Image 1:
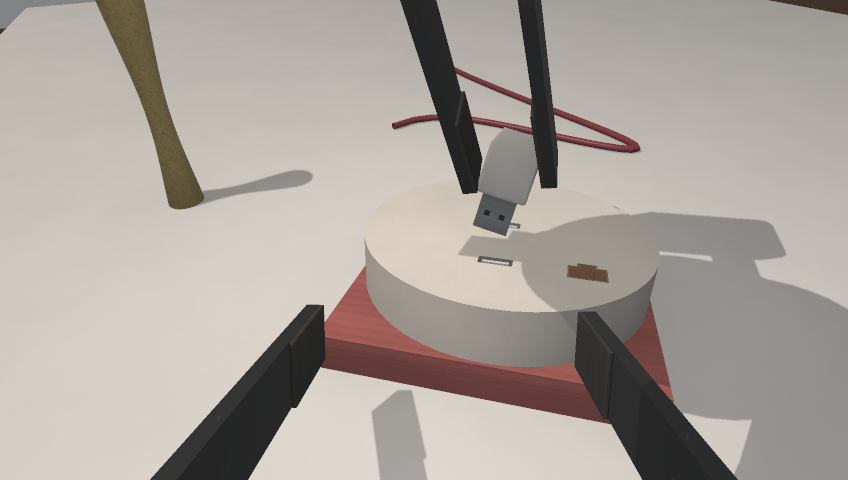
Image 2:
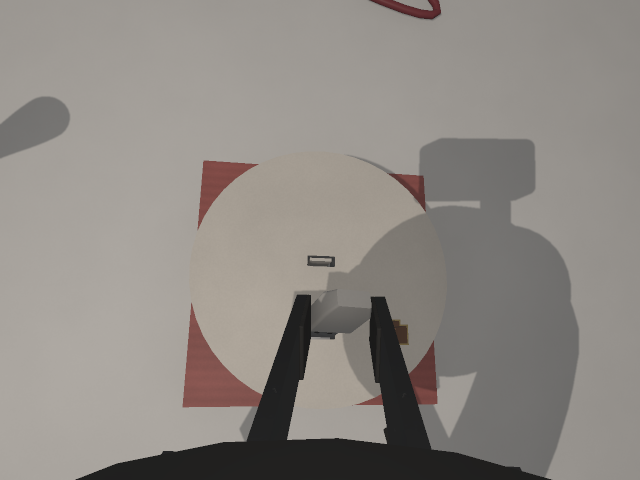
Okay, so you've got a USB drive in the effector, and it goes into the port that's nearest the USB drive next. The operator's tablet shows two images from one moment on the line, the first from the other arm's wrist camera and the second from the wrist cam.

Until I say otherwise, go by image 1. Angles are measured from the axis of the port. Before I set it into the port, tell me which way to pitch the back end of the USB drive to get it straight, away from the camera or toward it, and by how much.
Toward the camera by 15°
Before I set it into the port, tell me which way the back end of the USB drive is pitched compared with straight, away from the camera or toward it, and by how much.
Away from the camera by 15°
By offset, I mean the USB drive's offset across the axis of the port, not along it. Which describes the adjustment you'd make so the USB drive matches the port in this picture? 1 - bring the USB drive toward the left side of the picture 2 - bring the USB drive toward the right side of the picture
2
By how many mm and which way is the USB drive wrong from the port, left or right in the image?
3 mm left
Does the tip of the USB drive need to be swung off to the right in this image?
Yes.
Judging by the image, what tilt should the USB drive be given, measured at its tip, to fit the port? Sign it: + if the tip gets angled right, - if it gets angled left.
14°
